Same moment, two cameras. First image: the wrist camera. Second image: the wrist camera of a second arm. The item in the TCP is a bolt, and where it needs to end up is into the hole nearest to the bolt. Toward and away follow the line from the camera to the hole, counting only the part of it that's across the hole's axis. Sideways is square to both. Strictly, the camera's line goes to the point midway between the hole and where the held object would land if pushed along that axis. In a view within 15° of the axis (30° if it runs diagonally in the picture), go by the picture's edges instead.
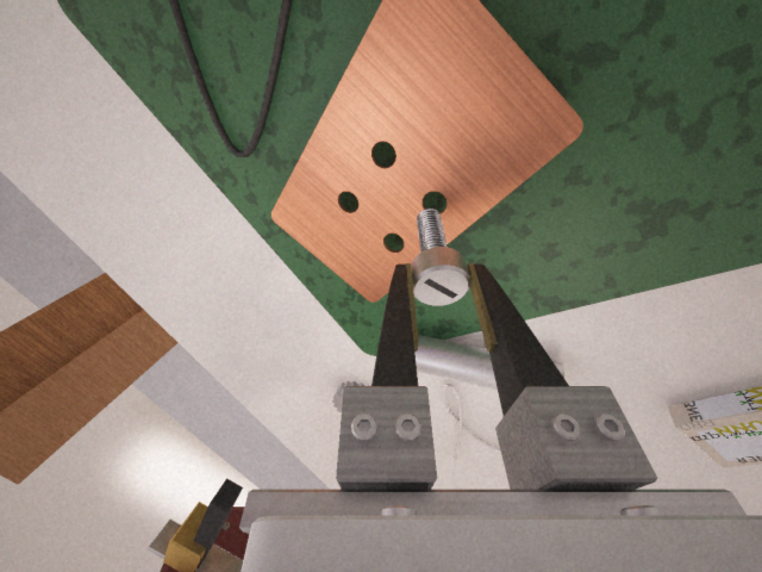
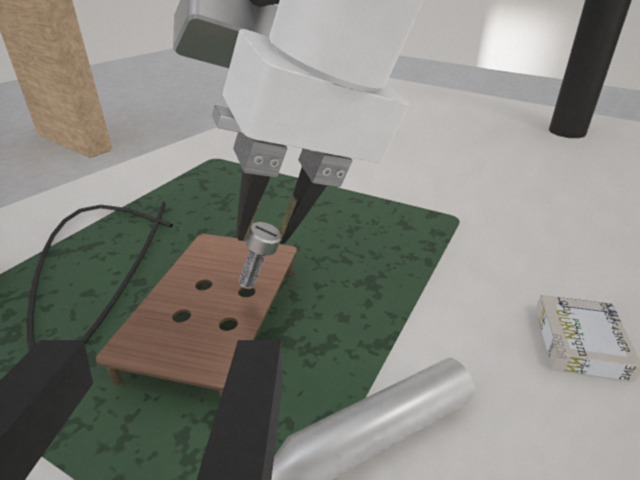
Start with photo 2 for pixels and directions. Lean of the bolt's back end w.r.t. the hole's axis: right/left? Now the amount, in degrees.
Right, 20.8 degrees
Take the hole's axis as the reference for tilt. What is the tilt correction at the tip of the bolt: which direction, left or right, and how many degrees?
Right, 20.8°
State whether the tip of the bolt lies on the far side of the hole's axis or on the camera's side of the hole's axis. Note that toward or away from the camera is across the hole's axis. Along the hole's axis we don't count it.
Camera's side
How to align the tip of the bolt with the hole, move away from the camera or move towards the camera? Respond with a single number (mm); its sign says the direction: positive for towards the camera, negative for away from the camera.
-3
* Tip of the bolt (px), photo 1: [428, 218]
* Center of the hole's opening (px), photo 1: [434, 203]
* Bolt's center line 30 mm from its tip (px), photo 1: [437, 268]
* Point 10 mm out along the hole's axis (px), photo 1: [429, 213]
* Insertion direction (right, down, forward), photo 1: [0.34, -0.59, 0.73]
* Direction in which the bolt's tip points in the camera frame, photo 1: [0.00, -0.73, 0.69]
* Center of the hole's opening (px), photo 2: [246, 291]
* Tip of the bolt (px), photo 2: [246, 283]
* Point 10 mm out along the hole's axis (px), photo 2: [245, 279]
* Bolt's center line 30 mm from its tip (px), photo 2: [261, 244]
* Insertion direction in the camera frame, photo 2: [0.00, 0.83, 0.56]
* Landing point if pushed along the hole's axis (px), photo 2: [247, 294]
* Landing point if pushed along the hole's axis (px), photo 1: [433, 209]
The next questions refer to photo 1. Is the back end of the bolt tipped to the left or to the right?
right
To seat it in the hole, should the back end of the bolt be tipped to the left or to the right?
left
